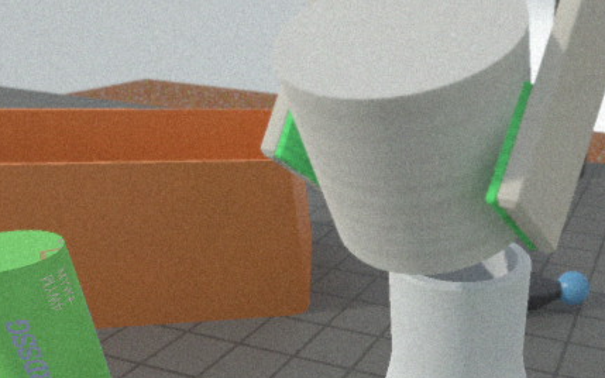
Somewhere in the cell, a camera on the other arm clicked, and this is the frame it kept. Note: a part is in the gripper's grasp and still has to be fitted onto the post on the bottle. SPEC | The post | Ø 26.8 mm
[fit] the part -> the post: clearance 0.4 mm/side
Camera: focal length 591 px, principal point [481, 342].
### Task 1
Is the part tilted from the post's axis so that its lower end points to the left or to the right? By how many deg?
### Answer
Right, 9.3°
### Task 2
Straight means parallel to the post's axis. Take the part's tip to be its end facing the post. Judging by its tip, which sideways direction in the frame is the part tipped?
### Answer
Right
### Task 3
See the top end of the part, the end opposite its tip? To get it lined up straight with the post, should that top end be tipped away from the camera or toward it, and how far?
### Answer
Away from the camera, 19.8 degrees.
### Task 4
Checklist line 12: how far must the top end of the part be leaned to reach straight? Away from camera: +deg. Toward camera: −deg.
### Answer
19.8°
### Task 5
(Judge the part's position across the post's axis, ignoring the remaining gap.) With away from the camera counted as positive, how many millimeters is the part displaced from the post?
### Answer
-9.8 mm
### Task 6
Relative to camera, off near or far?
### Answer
Near
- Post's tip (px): [460, 255]
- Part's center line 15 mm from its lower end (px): [418, 119]
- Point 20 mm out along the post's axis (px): [463, 147]
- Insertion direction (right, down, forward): [-0.05, 0.84, 0.54]
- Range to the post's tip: 11.2 cm
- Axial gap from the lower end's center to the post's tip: 13.5 mm
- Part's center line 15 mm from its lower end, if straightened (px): [436, 105]
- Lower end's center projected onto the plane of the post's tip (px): [435, 278]
